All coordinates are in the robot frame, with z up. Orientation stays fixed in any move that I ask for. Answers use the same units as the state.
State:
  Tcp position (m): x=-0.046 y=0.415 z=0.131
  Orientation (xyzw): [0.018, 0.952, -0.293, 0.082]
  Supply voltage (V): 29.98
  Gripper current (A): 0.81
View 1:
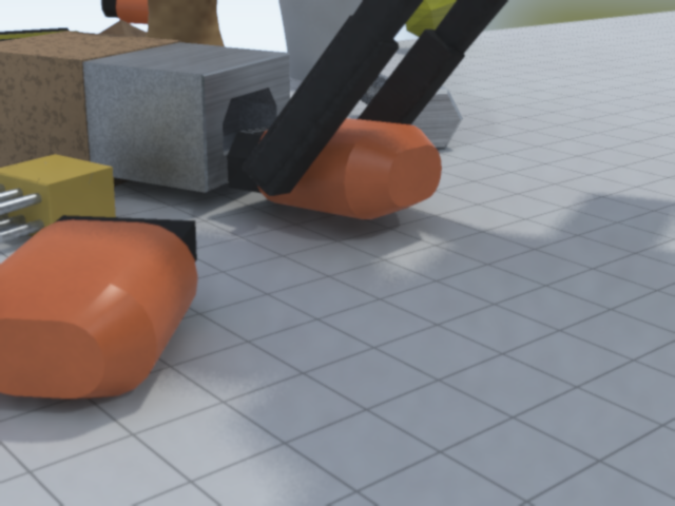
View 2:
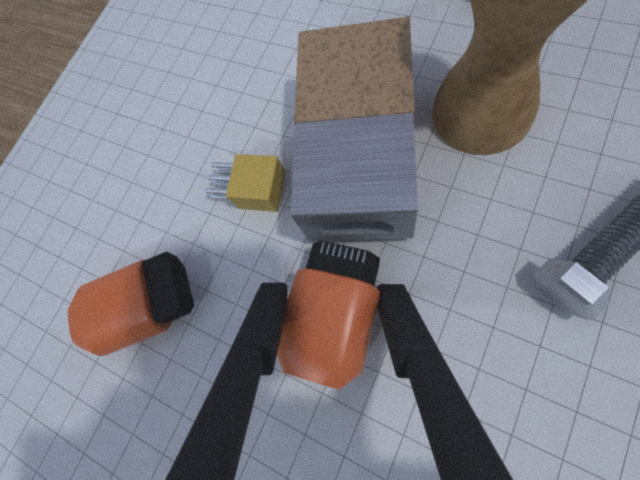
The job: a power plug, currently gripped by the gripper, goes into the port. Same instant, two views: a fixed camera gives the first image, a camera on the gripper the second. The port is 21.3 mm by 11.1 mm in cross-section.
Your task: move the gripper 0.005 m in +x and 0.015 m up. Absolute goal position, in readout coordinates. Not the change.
x=-0.041 y=0.415 z=0.146
